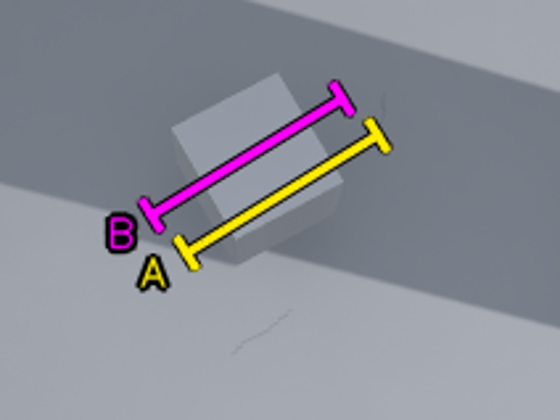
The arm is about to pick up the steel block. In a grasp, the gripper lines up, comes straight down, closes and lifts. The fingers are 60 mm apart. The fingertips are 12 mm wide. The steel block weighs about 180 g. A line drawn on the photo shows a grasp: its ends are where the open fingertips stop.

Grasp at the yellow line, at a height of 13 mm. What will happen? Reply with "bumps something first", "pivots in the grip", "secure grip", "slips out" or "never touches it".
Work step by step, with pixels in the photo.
Open fingertips: [186, 253] and [377, 135]
Way in: clear.
The fingers overlap it by 9 mm from their tips.
Width at the pads: 30 mm
Once gripped, the pads press on it head-on.
Weight: about 180 g
Center of mass: [256, 173], 9 mm horizontally from the middle of where it's gripped
The pads can hold that.
Answer: secure grip
